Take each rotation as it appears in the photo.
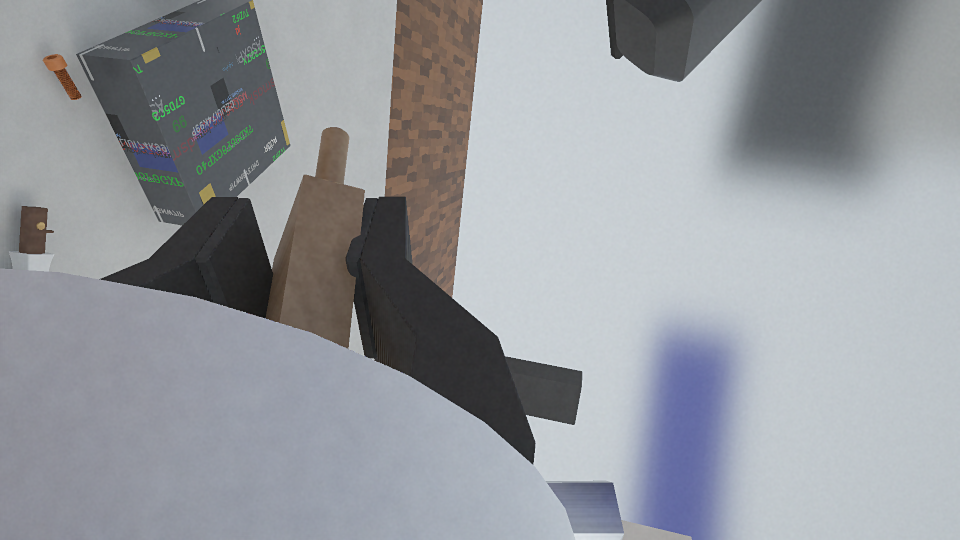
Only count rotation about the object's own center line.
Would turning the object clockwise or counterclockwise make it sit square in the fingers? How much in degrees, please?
counterclockwise, 27°
